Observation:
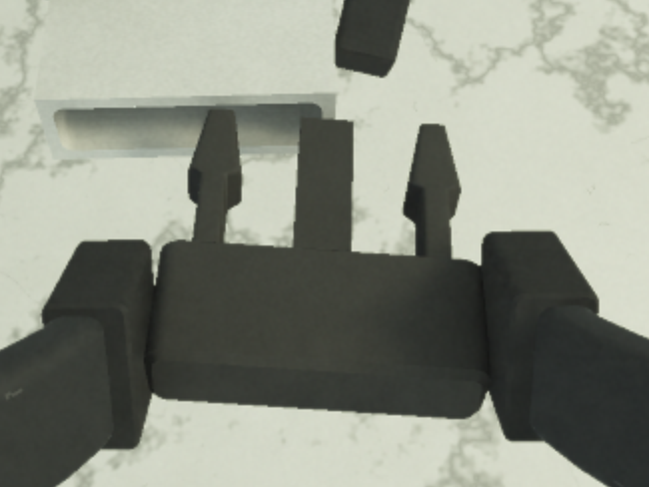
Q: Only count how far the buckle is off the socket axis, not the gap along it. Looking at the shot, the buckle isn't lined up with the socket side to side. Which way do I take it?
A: Left
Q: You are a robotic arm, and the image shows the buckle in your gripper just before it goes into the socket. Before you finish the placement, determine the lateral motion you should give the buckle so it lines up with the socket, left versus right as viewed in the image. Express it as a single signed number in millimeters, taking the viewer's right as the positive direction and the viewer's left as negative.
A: -19.6 mm
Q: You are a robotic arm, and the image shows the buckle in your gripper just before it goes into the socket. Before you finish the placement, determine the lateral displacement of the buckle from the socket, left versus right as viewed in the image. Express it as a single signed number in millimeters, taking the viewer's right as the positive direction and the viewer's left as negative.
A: +19.6 mm
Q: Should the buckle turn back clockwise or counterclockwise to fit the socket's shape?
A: counterclockwise
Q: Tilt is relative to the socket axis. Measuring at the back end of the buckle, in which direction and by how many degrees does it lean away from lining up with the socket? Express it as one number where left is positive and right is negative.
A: +3.4°
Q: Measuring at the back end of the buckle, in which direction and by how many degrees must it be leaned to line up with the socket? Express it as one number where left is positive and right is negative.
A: -3.4°
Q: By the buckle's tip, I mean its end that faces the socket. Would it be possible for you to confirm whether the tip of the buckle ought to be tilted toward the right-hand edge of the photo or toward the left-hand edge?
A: It ought to be tilted toward the left-hand edge.
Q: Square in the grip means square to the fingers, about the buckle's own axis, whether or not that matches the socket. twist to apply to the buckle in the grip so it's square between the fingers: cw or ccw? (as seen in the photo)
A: ccw
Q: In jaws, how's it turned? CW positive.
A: +4.4°
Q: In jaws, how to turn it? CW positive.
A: -4.4°
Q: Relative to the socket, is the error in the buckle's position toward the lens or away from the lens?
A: Toward the lens
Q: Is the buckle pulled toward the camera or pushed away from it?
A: pulled
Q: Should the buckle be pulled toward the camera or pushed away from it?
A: pushed
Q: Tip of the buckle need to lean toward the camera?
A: Yes
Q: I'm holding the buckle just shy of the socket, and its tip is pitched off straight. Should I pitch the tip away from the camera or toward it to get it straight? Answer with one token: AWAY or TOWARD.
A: TOWARD
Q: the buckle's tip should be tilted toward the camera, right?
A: yes
